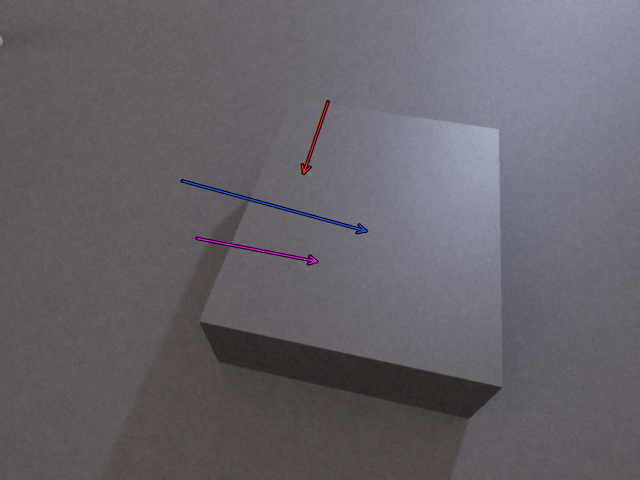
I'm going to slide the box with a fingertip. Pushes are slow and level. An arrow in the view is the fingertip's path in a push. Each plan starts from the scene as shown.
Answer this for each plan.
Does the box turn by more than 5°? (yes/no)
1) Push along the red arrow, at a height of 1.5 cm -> yes
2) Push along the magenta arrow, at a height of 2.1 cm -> yes
